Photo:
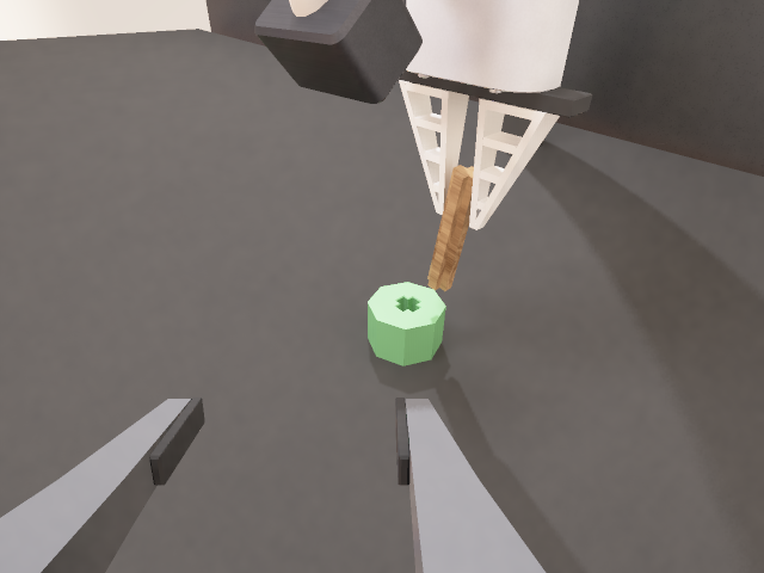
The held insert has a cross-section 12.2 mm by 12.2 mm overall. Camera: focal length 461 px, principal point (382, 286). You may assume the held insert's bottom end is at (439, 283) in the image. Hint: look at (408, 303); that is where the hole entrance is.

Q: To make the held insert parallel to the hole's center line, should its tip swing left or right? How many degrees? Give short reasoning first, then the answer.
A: Tip at (439, 283)
50 mm back along its center line: (460, 200)
If it were straight, that would be at (448, 193)
The difference has a component of 12.0 px right
At about 2.23 px/mm, that's 12.0 / 2.23 = 5.4 mm
Its rear end leans asin(5.4 / 50) = 6° that way, so its tip points left
So: right, 6°
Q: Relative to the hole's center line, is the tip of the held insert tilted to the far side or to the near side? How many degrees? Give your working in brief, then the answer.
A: If it were straight, the held insert would be seen about 56° from end-on
It's seen about 50° from end-on
Its rear end leans 56 - 50 = 6° to the near side, so its tip points to the far side
So: far side, 6°
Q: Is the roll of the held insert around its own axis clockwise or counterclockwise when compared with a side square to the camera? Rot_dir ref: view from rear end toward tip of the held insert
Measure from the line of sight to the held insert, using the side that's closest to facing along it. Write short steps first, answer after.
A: Across its tip, its midline runs from (430, 276) to (448, 289)
Square to the camera, that would run from (427, 280) to (450, 286)
So it's rolled about 32° clockwise
So: clockwise
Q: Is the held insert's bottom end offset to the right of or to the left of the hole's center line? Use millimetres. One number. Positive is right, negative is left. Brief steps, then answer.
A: Tip at (439, 283), hole at (408, 303)
Gap along the axis ≈ 15.8 mm
Pushed straight in, it lands at (436, 307)
Its miss has a component of 28.7 px right
Scale that way ≈ 1.85 px/mm
Offset = 28.7 / 1.85 = 15.5 mm
So: 15.5
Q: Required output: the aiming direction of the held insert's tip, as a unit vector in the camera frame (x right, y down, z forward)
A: [-0.11, 0.74, 0.67]
